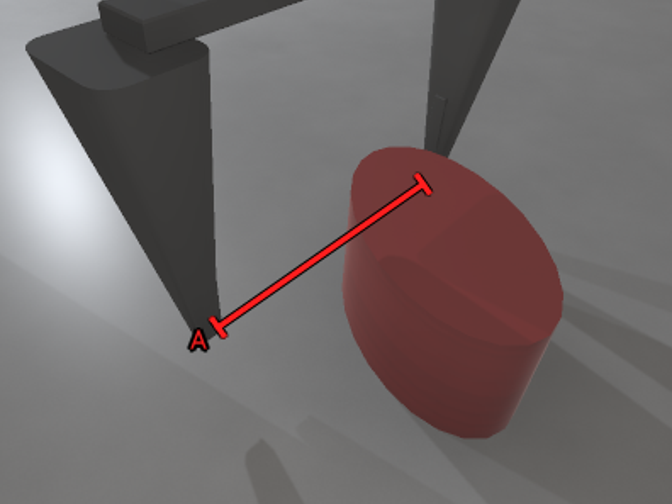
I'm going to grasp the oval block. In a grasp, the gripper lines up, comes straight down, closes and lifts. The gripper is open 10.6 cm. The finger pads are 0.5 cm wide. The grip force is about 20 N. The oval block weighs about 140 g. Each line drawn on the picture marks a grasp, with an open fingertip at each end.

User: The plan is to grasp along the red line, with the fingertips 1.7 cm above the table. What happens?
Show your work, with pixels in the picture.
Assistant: Open fingertips: (218, 327) and (423, 184)
Way in: clear.
The fingers overlap it by 2.5 cm from their tips.
They meet a corner or a slope.
That's too steep for friction to hold.
Answer: It slips out as the fingers close.
